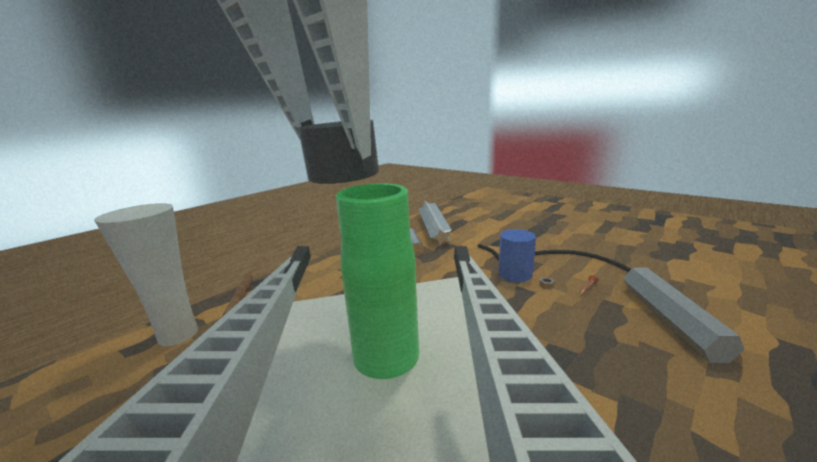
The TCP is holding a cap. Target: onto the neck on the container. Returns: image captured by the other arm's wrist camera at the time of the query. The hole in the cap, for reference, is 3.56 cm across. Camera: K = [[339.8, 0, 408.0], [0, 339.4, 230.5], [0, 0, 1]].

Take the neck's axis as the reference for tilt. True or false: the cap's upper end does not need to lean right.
false

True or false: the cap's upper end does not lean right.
true

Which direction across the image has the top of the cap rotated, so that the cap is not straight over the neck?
Left

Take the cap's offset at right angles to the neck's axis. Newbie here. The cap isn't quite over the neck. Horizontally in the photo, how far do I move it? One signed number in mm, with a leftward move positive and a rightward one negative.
-13 mm

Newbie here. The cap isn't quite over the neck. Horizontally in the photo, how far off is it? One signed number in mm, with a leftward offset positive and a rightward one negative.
+13 mm

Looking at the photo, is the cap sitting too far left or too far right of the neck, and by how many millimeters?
Too far left, 13 mm

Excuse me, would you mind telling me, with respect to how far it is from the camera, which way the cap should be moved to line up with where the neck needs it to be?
Nearer the camera

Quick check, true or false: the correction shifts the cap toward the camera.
True

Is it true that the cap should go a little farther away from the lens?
No
